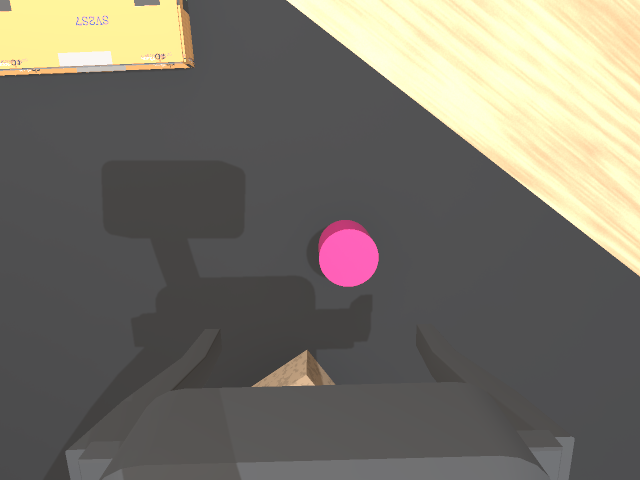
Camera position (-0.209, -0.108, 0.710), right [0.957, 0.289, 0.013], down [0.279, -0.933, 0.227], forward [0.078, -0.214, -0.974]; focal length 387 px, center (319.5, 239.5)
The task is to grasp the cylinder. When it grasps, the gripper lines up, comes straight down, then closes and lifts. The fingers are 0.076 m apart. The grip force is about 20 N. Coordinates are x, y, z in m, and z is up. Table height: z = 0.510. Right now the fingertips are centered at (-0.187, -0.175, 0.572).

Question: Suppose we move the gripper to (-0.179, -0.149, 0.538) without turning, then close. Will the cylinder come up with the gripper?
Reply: No.

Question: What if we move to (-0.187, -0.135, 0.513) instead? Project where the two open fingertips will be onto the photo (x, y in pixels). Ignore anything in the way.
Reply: (266, 216) and (413, 213)

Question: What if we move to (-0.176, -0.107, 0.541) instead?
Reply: (302, 172) and (477, 169)

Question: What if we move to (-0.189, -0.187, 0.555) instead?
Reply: (219, 343) and (393, 339)

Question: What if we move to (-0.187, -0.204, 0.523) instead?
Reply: (230, 342) and (374, 339)

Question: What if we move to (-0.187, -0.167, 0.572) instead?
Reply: (226, 320) and (423, 315)

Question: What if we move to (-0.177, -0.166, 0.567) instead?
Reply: (253, 319) and (444, 315)
